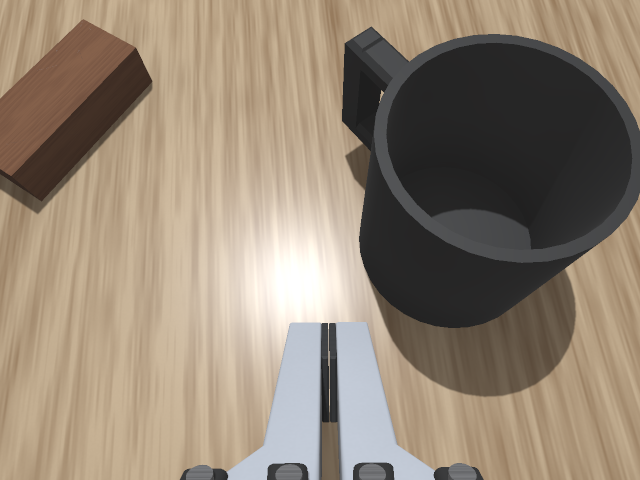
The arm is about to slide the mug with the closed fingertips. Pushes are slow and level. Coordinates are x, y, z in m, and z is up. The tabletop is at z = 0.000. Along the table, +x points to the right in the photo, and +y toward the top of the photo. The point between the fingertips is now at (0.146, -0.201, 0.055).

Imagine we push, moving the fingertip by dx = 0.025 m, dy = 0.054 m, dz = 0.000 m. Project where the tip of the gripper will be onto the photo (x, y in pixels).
(405, 186)

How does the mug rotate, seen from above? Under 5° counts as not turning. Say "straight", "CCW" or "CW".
CW
